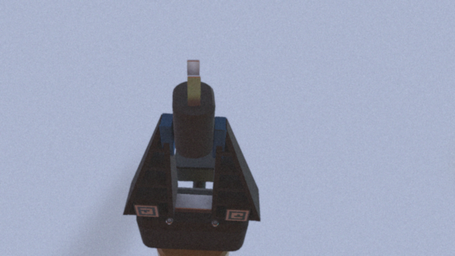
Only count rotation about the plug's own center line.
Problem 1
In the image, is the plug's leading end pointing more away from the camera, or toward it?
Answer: toward
